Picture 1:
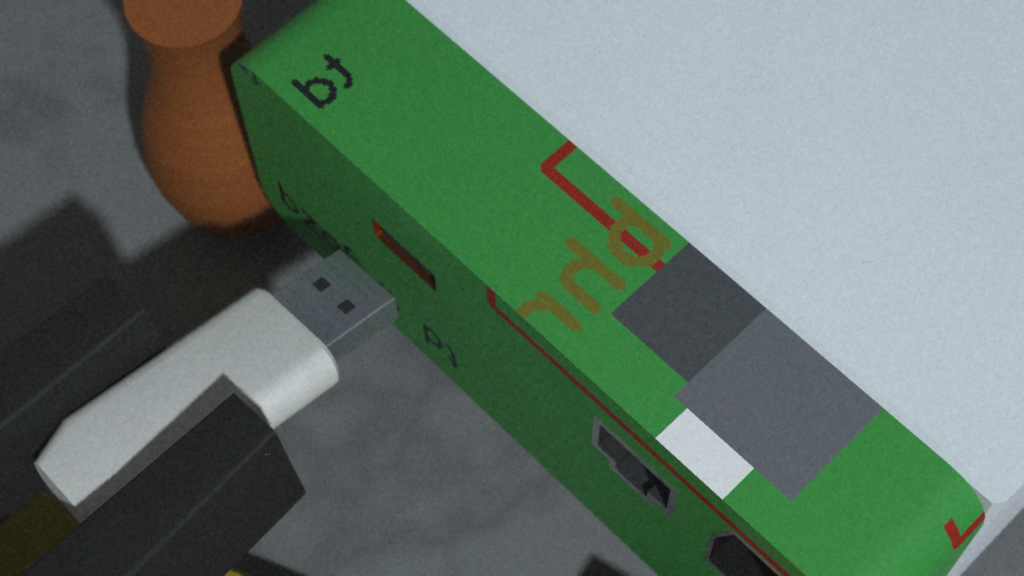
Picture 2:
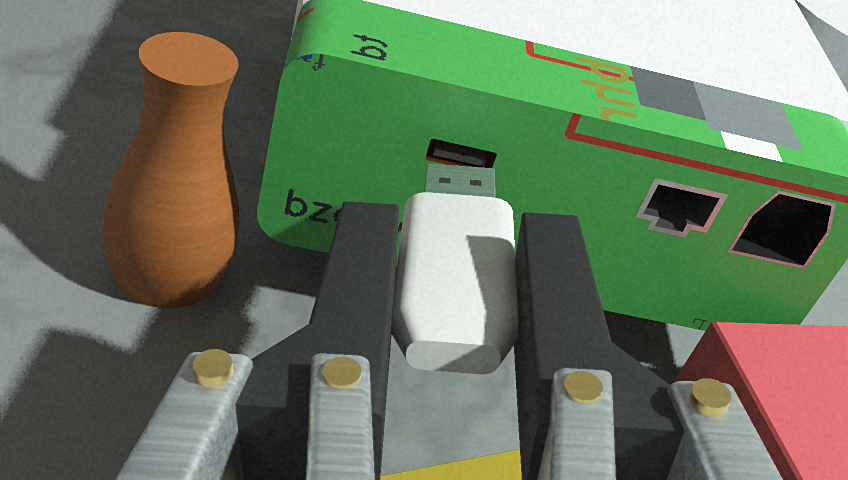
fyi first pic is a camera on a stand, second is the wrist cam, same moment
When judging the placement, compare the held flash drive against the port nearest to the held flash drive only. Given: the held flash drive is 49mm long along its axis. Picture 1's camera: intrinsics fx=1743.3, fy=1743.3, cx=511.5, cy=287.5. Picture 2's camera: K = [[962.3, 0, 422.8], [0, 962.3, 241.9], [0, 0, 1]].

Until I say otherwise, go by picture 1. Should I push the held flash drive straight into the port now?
No. Swing the held flash drive's tail end 5 degrees toward the bottom of the picture and 4 degrees to the far side, pivoting on its tip. Twist it 11 degrees clockwise, as seen from its tail end. Then guide it straight in.
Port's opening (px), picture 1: (404, 255)
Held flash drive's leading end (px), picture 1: (369, 282)
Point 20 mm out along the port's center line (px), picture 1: (292, 349)
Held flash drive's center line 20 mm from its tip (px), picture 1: (250, 366)
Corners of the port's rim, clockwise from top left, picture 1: (371, 217), (434, 275), (436, 292), (374, 234)
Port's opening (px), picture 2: (460, 156)
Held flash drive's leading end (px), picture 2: (459, 176)
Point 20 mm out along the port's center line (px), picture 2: (460, 226)
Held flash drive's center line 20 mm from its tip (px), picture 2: (457, 239)
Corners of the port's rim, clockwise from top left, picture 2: (431, 138), (497, 153), (489, 174), (424, 159)
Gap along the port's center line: 6.2 mm
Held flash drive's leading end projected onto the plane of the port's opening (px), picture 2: (459, 156)
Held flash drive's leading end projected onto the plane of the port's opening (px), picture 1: (403, 254)
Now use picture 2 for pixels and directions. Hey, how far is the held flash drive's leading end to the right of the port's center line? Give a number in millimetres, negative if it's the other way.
-0.2
